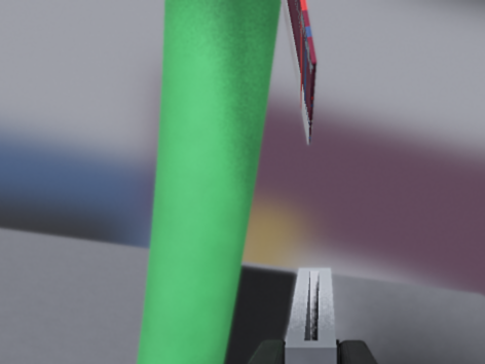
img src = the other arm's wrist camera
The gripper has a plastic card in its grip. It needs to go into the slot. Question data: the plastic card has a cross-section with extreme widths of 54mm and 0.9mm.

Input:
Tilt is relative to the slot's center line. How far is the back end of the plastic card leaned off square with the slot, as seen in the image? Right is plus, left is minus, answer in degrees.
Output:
-10°
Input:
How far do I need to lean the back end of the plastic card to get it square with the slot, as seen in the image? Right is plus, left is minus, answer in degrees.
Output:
10°
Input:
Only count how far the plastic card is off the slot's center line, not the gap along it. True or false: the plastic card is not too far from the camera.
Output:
False
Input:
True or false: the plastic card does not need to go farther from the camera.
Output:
True
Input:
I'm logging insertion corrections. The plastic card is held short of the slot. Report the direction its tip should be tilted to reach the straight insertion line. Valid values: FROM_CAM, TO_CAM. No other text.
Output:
FROM_CAM
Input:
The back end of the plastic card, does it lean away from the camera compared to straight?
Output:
Yes
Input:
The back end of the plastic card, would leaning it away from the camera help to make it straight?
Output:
No
